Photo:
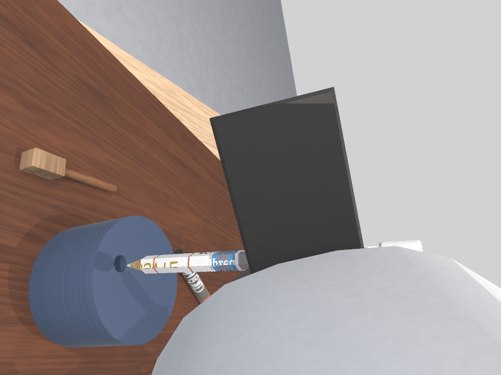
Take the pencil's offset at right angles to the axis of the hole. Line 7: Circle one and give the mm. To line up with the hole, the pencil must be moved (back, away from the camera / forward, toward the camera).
Back, away from the camera, 3.2 mm
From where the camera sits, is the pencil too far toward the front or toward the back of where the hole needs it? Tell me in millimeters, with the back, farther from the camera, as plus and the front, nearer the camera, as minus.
-3.2 mm
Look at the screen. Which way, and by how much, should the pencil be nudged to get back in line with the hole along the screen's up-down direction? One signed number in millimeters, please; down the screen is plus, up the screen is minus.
-1.4 mm
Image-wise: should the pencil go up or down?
Up
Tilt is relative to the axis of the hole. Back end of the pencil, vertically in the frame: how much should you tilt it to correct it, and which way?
4°, up
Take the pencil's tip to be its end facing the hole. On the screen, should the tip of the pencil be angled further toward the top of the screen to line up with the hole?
No
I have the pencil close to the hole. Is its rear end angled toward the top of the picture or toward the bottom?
Bottom
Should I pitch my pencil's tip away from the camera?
No.
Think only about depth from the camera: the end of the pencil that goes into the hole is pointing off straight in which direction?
Away from the camera
